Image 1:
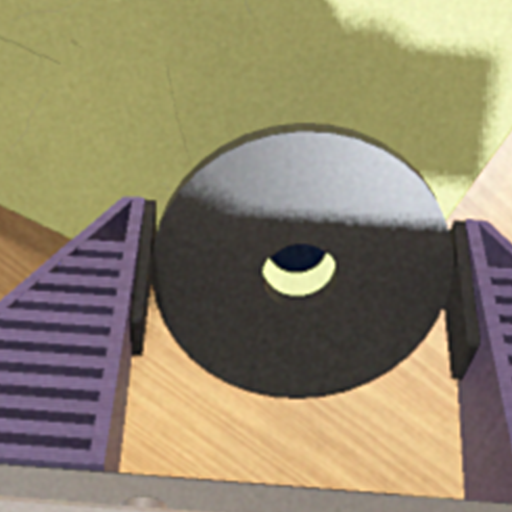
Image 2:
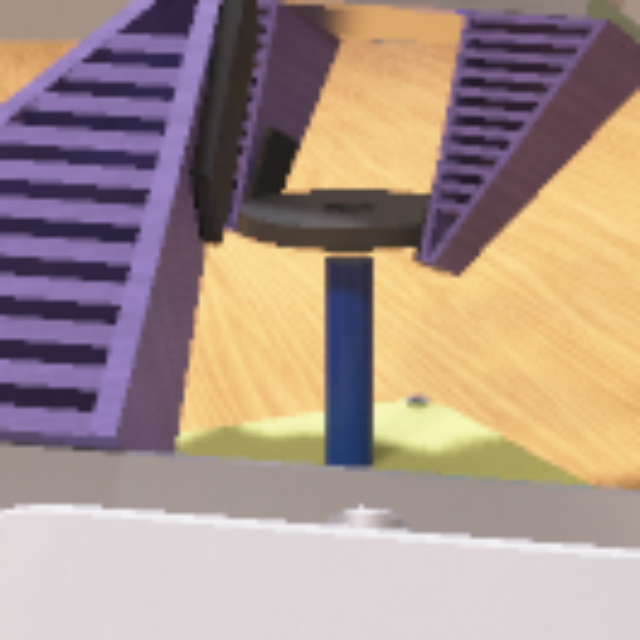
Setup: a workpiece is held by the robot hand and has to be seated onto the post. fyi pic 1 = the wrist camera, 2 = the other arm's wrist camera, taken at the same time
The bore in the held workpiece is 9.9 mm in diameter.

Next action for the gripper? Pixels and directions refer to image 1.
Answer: It's lined up and straight, so guide it straight on.
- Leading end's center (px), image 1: (298, 263)
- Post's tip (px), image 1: (297, 245)
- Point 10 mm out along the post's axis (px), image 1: (300, 277)
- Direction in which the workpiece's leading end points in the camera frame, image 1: [0.07, -0.51, 0.86]
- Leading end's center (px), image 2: (349, 229)
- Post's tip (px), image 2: (349, 258)
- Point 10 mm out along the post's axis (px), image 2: (349, 205)
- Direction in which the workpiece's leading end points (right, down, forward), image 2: [-0.01, 0.98, 0.19]
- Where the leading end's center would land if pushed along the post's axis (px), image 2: (349, 258)
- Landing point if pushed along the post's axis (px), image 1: (296, 246)
